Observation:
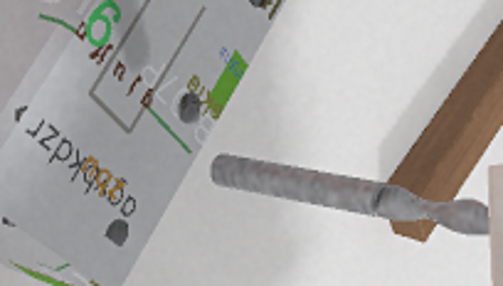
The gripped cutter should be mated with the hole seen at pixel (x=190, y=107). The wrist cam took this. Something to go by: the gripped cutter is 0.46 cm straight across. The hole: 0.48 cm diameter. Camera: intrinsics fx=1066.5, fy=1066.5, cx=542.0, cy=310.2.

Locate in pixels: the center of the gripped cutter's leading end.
x=219, y=169

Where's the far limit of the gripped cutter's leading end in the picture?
x=229, y=171

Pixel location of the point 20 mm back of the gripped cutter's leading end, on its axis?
x=330, y=190

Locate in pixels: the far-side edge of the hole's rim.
x=201, y=111

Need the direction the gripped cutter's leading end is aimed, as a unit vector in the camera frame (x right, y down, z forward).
[-0.87, -0.20, 0.44]

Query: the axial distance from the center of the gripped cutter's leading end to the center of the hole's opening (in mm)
10.2

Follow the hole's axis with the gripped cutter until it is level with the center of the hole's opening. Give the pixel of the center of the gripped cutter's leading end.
x=163, y=151

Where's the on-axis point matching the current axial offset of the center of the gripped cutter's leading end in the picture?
x=247, y=124

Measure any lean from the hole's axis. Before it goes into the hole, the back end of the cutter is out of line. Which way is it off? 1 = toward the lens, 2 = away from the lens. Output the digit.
1

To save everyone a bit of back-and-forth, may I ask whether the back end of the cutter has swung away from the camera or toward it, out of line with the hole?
Toward

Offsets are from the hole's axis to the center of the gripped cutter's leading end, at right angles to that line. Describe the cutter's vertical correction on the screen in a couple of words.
Move it up

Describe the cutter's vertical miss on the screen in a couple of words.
Too far down

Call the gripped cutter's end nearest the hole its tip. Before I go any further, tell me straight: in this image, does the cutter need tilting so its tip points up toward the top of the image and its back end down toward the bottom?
Yes

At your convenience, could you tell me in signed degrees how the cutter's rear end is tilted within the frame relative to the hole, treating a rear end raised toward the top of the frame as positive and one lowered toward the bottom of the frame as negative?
+5°

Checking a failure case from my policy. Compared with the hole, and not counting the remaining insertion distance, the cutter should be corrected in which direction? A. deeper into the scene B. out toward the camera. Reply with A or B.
A

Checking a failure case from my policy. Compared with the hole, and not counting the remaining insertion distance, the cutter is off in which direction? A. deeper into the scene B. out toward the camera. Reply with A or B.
B
